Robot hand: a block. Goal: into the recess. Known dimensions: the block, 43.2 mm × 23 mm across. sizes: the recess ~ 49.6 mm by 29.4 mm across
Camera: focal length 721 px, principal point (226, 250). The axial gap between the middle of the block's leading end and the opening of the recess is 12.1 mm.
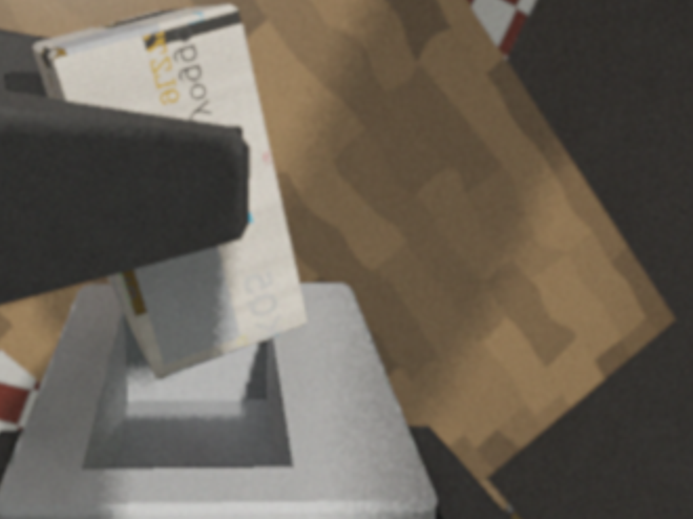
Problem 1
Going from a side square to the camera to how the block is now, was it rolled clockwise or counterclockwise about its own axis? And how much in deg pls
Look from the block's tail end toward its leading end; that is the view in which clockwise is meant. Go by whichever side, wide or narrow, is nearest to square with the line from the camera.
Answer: 9 degrees counterclockwise

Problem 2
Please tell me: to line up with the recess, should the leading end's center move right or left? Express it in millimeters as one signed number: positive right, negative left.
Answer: -0.5

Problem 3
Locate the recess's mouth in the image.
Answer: (192, 372)

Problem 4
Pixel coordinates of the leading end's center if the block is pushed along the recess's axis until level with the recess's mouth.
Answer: (195, 363)

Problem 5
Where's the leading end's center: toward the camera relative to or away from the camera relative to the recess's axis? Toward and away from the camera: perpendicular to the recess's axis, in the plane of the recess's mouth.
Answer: away

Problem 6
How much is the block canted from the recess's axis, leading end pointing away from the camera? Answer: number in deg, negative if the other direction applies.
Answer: -1

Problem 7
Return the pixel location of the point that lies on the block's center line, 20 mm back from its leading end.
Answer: (162, 189)

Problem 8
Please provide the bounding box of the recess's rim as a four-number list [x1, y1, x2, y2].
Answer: [81, 305, 294, 469]

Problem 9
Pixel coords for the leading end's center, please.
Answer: (194, 300)

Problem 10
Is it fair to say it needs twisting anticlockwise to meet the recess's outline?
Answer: No

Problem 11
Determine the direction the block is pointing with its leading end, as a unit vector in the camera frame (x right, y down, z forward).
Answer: [0.23, 0.90, 0.36]

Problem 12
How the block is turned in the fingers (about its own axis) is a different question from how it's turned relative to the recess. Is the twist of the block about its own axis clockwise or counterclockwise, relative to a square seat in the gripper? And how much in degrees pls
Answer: 10 degrees counterclockwise

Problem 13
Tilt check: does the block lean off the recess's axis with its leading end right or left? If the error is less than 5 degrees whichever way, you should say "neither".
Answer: right

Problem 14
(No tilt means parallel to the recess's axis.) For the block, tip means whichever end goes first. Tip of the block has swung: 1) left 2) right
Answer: 2
